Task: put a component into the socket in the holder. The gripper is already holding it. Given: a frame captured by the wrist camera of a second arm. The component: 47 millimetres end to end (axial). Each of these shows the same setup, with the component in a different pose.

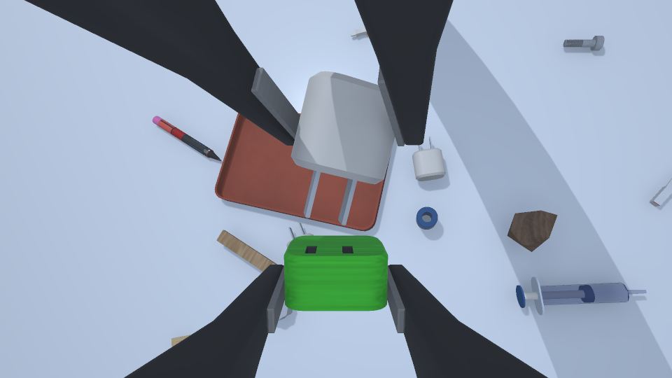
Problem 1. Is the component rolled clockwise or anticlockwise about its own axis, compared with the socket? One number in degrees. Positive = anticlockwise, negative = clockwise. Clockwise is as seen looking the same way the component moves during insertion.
11

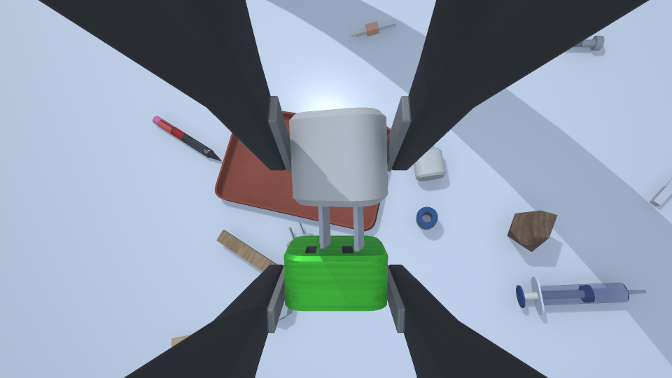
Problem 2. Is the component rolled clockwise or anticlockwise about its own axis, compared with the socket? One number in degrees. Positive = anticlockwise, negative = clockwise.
-22

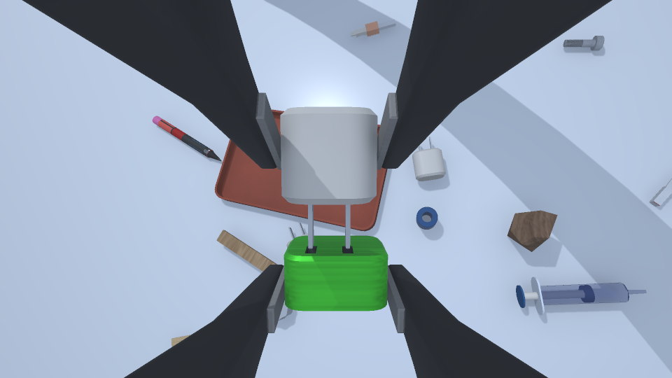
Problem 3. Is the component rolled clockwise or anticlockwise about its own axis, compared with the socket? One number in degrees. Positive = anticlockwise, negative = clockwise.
0

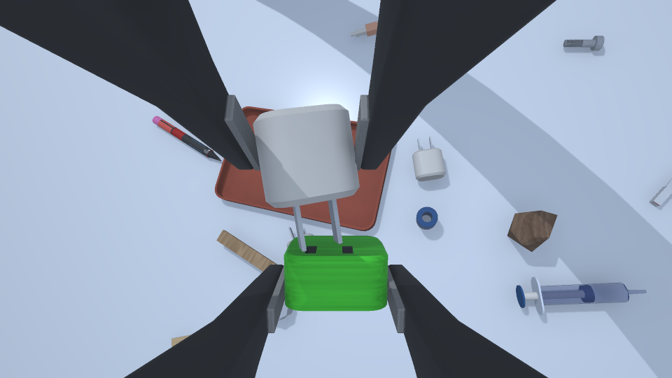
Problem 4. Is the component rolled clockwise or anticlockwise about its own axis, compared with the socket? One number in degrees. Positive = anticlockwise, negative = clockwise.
15

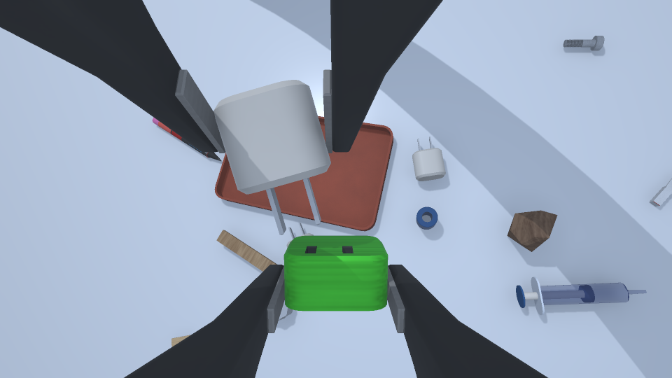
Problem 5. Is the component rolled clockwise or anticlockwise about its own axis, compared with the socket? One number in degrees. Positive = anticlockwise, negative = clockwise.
0

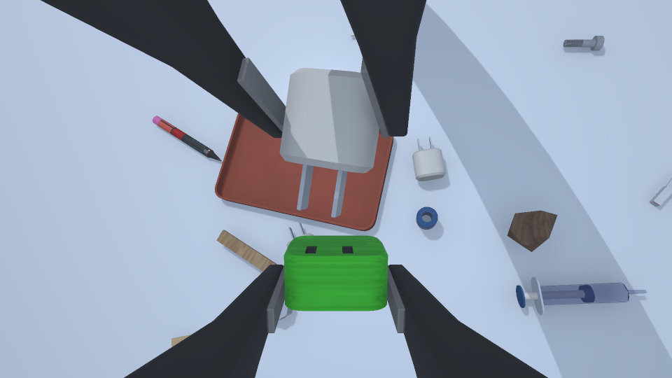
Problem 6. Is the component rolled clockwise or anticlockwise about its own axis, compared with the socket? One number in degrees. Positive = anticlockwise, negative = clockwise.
-18

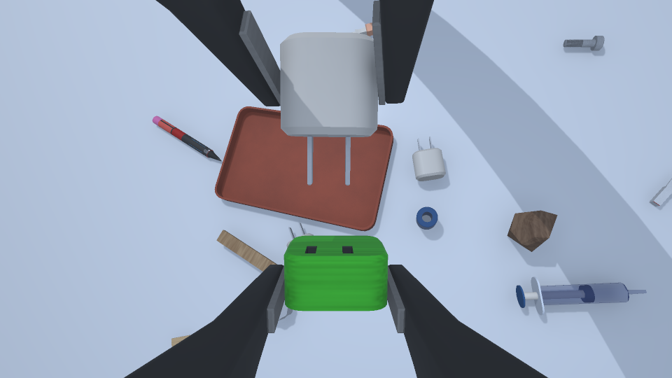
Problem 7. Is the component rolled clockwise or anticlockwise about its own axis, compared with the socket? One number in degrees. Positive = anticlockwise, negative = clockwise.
0

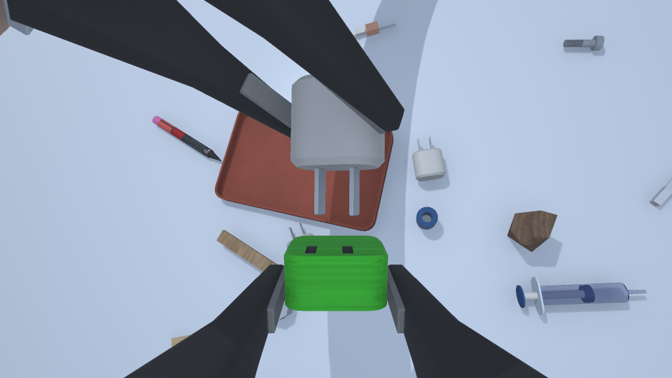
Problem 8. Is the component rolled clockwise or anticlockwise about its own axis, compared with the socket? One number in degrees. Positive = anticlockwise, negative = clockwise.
-21
